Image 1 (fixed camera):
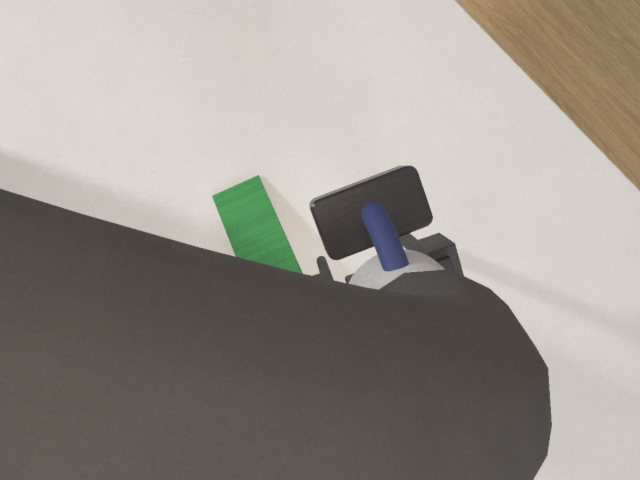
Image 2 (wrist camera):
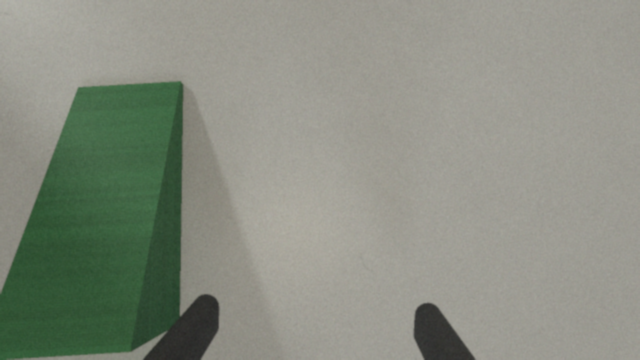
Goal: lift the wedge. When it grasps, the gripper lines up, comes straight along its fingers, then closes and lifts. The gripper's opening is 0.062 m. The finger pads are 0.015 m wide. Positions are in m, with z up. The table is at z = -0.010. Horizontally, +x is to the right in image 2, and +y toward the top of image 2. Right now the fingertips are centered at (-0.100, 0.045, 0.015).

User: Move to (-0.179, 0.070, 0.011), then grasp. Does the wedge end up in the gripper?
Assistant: Yes
